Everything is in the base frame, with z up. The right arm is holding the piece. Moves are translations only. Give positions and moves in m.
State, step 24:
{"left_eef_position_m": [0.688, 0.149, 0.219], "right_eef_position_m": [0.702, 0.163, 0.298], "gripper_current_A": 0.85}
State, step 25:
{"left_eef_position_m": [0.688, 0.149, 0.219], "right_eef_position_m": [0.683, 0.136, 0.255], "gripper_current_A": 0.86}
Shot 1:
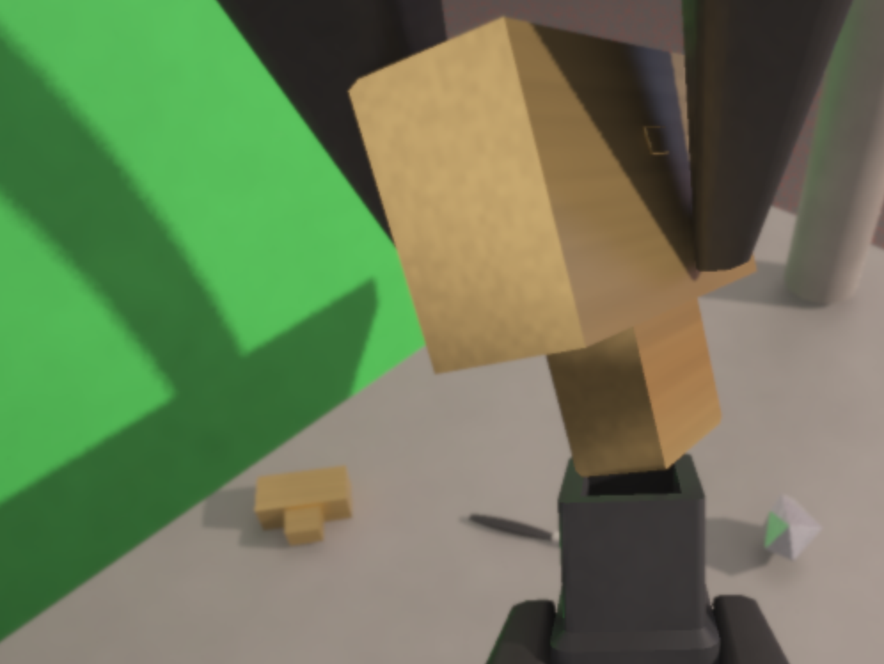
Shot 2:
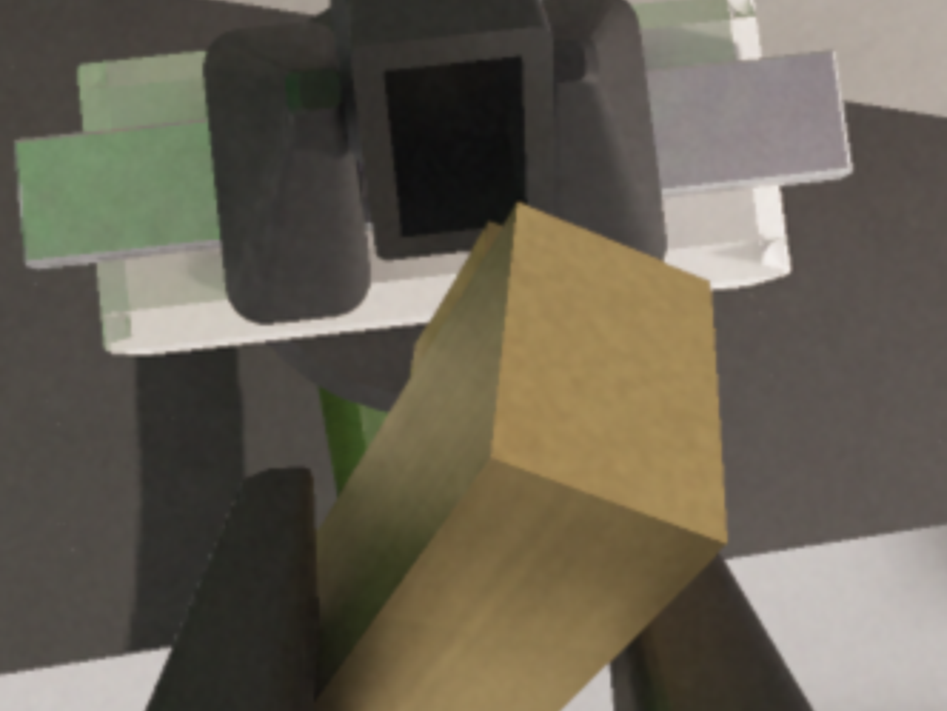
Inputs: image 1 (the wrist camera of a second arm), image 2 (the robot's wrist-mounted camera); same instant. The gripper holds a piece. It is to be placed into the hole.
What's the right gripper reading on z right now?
0.255
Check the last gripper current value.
0.86 A
